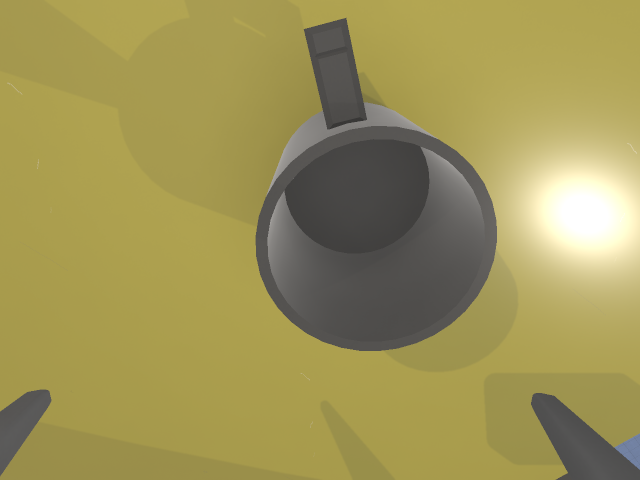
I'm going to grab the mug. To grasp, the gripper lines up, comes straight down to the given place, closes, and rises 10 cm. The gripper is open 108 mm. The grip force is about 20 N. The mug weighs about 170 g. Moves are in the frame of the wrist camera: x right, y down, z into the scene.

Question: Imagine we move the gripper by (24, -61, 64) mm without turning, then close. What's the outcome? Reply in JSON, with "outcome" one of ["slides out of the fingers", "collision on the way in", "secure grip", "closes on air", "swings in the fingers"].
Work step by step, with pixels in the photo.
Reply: Open fingertips: (220, 166) and (519, 170)
Their height above the table: 37 mm
Way in: clear.
The fingers overlap it by 40 mm from their tips.
Width at the pads: 65 mm
Once gripped, the pads press on it about 20° from head-on.
Weight: about 170 g
Center of mass: (359, 190), 9 mm horizontally from the middle of where it's gripped
The pads can hold that.
Answer: {"outcome": "secure grip"}

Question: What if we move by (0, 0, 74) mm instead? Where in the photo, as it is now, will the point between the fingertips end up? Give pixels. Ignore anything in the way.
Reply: (303, 332)

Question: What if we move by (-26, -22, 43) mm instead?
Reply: (218, 282)

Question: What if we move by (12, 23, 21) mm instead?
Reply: (339, 457)

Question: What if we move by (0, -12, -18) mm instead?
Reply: (286, 367)

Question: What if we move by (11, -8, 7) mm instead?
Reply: (340, 356)

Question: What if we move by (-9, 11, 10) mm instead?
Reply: (257, 429)

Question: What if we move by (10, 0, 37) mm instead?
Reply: (332, 357)
